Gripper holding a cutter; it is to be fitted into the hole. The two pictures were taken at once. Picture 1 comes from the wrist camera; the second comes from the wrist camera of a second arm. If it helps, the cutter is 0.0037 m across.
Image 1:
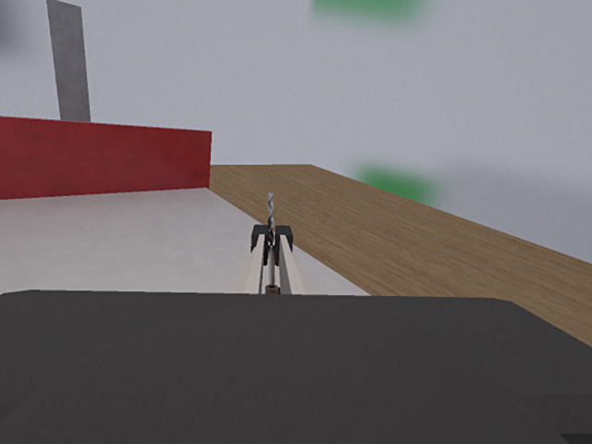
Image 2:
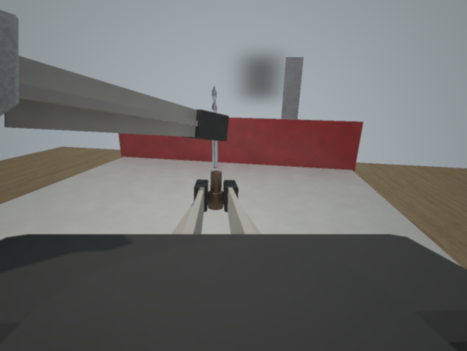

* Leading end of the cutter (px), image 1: [272, 283]
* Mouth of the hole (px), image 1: [271, 286]
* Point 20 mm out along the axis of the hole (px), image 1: [273, 256]
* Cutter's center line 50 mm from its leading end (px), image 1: [270, 204]
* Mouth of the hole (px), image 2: [216, 171]
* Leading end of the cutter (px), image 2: [215, 167]
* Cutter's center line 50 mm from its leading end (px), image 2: [214, 96]
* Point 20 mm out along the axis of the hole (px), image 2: [216, 143]
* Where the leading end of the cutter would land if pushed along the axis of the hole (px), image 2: [215, 171]
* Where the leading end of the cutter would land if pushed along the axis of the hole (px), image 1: [271, 287]
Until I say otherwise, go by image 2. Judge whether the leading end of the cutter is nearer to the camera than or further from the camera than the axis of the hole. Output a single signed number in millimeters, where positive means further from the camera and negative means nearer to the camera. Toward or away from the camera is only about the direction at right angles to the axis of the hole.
-0.7
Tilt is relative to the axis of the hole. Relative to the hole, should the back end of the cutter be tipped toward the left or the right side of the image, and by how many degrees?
Toward the right side, 2 degrees
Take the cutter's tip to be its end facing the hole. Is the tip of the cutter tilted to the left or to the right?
The tip is tilted to the right.
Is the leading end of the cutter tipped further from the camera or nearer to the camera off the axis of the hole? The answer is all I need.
Nearer
